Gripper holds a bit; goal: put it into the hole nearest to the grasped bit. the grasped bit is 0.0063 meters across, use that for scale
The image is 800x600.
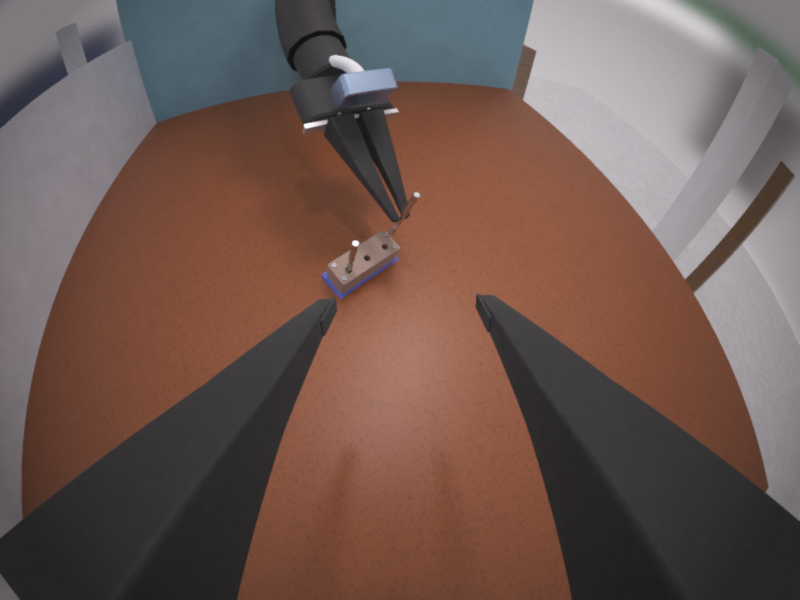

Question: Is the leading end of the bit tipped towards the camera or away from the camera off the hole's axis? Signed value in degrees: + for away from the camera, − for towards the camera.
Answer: -3
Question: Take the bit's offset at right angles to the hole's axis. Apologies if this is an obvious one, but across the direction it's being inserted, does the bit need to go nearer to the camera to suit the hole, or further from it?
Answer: nearer
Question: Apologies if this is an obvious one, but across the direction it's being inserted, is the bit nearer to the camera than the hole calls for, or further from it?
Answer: further
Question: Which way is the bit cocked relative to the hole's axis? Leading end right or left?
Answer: Left
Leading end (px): (388, 236)
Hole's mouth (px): (385, 246)
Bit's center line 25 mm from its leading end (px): (397, 223)
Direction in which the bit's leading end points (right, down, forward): [-0.37, 0.36, 0.86]
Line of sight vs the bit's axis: 39 deg
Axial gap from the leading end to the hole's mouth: 16.5 mm
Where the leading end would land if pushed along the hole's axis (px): (385, 244)
